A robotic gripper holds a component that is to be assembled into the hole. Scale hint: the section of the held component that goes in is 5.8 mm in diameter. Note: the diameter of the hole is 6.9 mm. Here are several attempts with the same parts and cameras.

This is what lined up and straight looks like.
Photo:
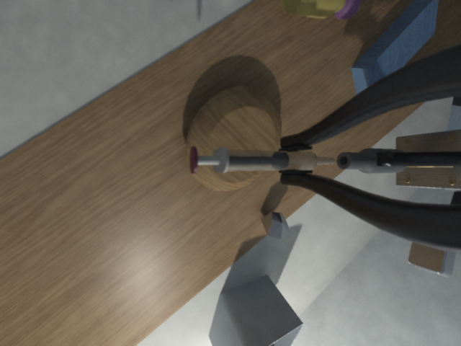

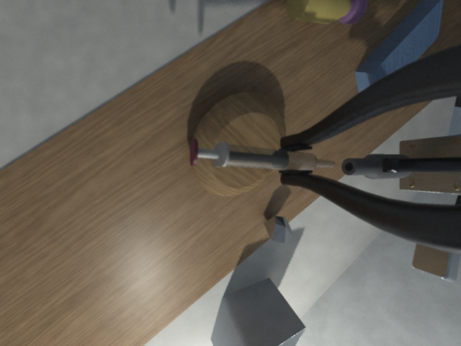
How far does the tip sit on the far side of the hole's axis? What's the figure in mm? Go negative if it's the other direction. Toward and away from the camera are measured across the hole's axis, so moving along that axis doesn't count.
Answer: 2.2

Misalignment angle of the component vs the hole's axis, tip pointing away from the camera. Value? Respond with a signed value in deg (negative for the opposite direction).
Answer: 0

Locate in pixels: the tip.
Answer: (332, 164)

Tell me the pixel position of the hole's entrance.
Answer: (348, 166)

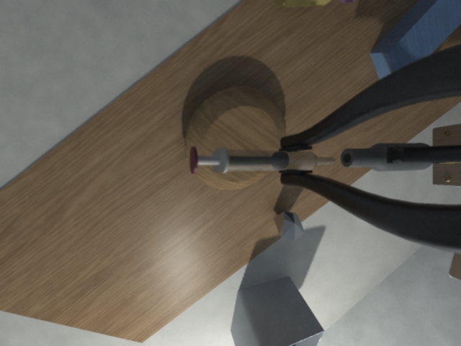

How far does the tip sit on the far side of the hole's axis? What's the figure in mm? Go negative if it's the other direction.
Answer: 9.3

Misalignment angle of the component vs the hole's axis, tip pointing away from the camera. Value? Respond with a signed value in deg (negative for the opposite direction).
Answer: 11

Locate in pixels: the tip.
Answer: (332, 160)

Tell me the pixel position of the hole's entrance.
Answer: (346, 158)

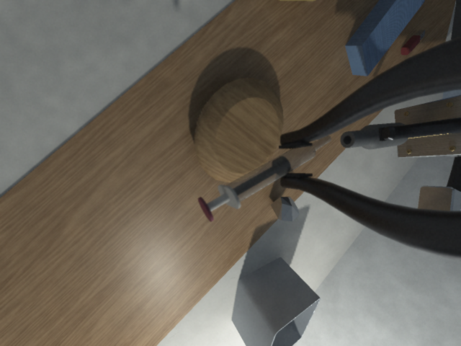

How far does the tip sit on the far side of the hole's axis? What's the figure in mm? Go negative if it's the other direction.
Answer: -2.5

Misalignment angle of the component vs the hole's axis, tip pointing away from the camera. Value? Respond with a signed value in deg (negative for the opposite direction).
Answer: 1

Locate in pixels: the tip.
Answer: (328, 138)

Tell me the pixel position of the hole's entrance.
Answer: (347, 139)

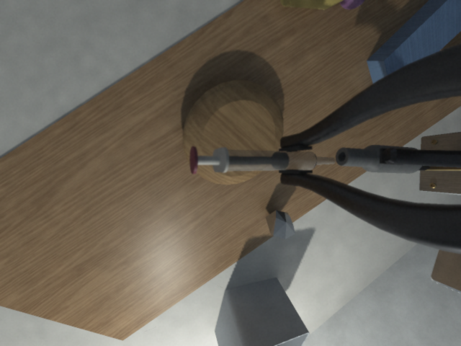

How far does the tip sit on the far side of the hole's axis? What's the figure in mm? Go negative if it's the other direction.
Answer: 5.2

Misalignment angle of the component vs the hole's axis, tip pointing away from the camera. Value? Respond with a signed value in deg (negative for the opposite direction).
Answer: 9

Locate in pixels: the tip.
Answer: (332, 160)

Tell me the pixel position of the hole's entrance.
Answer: (341, 156)

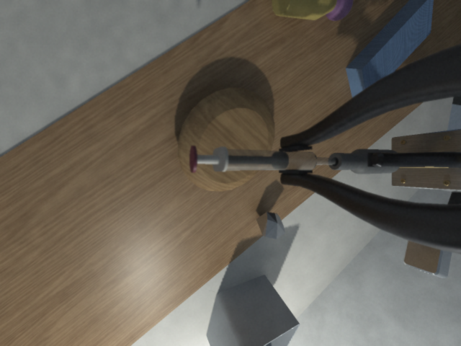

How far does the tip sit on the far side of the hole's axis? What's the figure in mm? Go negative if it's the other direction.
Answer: -3.4

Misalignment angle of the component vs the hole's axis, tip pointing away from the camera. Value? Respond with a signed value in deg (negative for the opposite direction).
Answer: 0

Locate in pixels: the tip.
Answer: (333, 161)

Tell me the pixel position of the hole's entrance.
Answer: (334, 161)

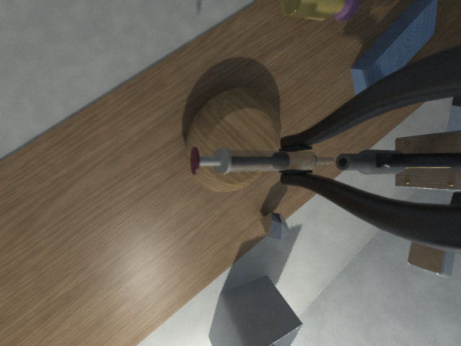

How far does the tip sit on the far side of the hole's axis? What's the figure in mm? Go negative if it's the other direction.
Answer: 0.7

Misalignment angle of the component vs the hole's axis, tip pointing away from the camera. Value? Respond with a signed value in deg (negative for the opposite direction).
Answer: 2

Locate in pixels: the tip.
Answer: (331, 160)

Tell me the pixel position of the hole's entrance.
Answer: (342, 162)

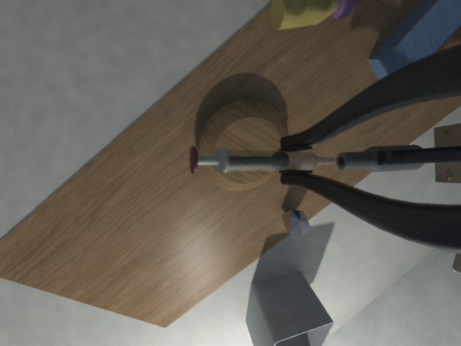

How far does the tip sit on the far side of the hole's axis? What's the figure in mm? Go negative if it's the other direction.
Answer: -5.9

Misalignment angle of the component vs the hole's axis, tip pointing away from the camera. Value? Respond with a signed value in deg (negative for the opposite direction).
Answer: 15

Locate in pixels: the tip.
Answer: (332, 160)

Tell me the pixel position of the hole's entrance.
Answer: (341, 161)
